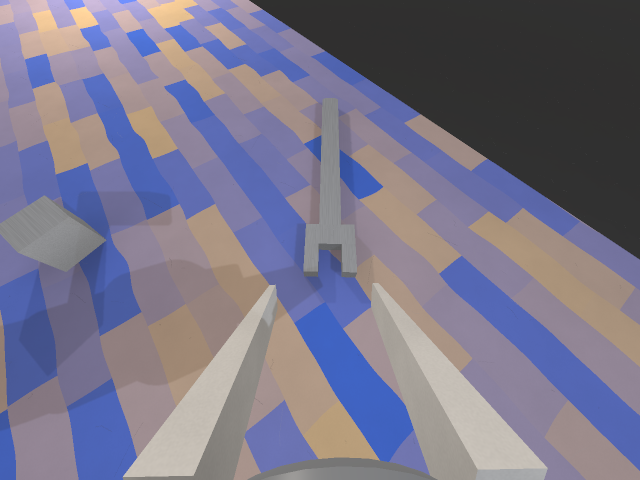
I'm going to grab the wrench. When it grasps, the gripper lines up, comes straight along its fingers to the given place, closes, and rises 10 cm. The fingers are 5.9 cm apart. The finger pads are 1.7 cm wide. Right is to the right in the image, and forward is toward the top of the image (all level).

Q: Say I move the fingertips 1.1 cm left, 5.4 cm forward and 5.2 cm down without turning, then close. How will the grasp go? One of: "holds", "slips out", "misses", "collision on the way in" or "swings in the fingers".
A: collision on the way in

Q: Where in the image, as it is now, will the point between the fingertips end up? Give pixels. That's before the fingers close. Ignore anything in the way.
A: (311, 254)

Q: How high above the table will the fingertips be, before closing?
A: -0.5 cm
